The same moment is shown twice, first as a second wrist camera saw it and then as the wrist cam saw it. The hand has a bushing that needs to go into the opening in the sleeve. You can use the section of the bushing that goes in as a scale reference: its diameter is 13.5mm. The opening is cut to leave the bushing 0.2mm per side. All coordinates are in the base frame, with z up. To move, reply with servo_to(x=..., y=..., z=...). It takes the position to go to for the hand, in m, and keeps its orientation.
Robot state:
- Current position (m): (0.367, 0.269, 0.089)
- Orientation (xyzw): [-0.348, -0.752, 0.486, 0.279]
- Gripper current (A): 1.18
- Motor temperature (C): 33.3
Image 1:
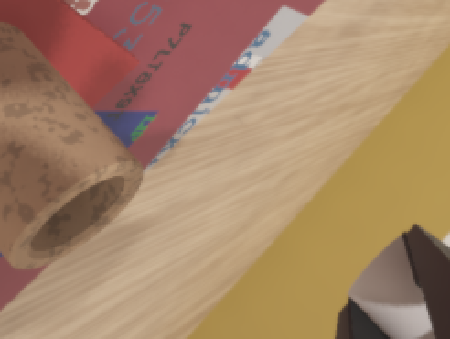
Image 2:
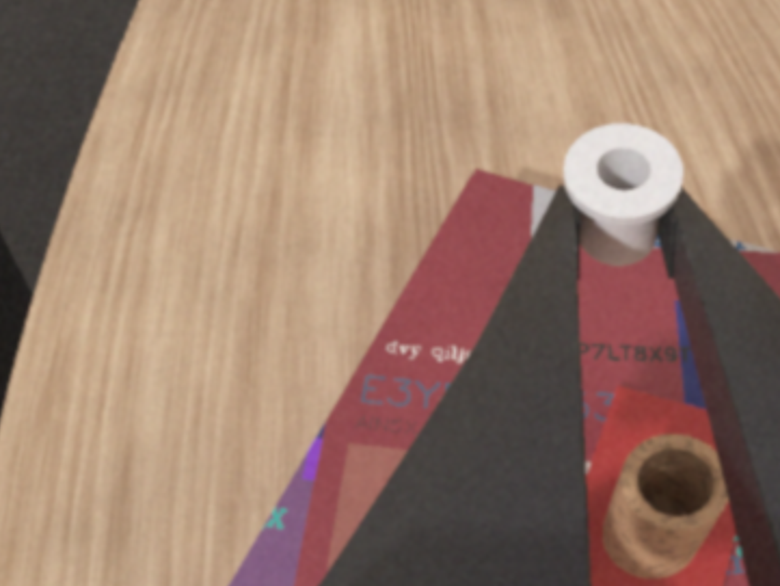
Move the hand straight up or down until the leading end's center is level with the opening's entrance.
servo_to(x=0.367, y=0.269, z=0.058)

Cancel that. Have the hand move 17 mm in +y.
servo_to(x=0.367, y=0.286, z=0.089)
